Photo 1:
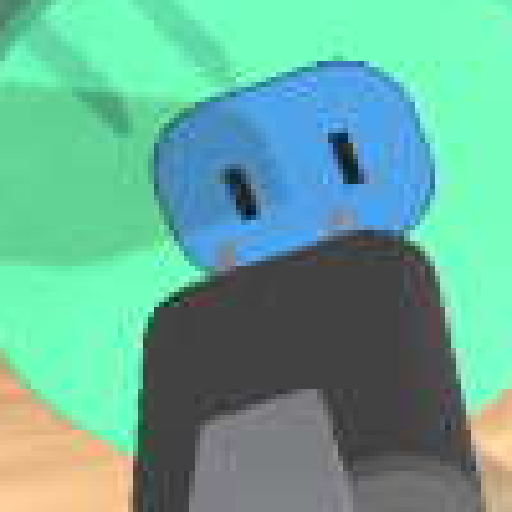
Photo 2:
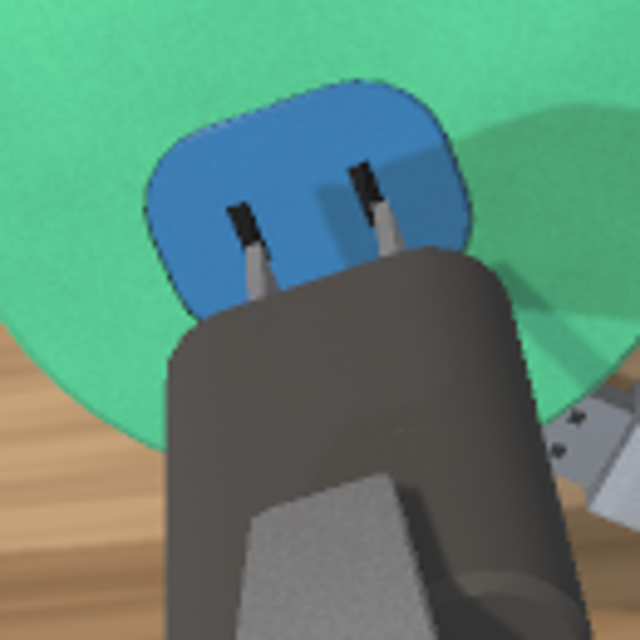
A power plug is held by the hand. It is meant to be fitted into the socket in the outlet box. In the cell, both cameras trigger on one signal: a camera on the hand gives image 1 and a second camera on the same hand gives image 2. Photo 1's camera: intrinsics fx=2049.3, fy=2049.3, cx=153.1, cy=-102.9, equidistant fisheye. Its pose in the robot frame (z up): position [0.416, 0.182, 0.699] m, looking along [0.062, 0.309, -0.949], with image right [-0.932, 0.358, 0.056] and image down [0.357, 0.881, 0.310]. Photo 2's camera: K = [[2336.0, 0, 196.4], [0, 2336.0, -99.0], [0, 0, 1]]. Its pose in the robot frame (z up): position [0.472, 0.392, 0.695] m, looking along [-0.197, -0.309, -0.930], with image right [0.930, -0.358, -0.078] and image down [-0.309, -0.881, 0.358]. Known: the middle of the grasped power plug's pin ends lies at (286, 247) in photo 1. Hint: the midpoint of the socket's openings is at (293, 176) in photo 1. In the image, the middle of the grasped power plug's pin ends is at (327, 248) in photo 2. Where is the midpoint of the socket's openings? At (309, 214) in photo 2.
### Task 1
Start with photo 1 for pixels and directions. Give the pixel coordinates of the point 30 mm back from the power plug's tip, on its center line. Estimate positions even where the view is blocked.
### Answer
(295, 383)

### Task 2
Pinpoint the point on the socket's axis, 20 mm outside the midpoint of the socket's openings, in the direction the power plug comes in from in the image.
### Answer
(303, 262)

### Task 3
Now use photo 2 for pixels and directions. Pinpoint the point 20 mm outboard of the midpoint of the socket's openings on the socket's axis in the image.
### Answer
(316, 315)

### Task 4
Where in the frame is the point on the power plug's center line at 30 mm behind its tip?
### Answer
(349, 439)

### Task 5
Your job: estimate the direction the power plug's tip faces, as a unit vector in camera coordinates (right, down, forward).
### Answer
[-0.01, -0.39, 0.92]

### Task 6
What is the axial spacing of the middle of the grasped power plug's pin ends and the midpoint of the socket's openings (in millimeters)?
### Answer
12.0 mm

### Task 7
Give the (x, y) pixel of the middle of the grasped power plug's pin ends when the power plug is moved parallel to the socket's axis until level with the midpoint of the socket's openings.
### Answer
(322, 191)

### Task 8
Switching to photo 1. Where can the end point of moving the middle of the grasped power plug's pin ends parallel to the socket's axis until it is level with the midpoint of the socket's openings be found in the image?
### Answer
(282, 196)

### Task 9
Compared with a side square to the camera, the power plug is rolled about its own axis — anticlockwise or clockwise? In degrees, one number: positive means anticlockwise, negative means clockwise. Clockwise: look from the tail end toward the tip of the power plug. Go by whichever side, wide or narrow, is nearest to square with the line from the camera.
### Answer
16

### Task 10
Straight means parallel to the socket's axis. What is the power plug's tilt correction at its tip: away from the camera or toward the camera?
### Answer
The tip needs 3° toward the camera.

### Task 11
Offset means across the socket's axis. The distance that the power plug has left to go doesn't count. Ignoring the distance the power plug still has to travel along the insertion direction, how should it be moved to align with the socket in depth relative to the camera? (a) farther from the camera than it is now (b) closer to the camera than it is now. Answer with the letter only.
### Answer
b

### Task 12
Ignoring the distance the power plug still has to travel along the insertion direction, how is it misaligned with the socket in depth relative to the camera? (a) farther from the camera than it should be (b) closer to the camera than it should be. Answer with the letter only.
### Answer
a

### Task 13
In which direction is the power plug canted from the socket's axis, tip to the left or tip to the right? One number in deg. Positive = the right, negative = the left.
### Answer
1

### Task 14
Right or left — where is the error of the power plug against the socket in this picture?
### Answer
Left

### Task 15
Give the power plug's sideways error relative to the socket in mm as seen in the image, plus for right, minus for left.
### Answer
-1.6 mm

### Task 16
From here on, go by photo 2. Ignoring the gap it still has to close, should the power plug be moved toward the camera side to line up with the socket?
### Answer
No
